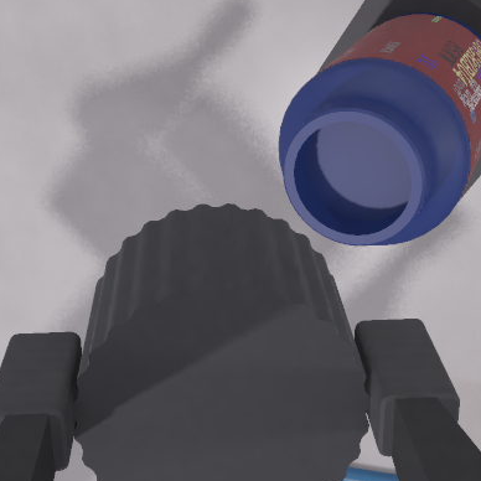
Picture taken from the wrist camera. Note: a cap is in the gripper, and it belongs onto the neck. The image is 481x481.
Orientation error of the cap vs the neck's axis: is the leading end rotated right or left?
Left
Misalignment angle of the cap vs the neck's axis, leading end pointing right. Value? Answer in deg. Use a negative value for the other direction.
-25
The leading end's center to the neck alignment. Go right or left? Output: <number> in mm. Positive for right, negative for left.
0
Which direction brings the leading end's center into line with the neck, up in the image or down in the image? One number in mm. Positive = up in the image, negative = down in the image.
-6
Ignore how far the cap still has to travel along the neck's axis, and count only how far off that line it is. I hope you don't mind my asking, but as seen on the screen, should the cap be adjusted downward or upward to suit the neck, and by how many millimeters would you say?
Downward, 6 mm
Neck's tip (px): (351, 179)
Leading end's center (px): (216, 317)
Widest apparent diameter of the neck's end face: 142 px
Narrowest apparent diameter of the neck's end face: 128 px
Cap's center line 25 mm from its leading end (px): (221, 403)
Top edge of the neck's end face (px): (354, 111)
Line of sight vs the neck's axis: 26°
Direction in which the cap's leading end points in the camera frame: [-0.05, -0.38, 0.92]
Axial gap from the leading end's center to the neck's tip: 86 mm
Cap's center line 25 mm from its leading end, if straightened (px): (148, 397)
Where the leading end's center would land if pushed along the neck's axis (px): (352, 156)
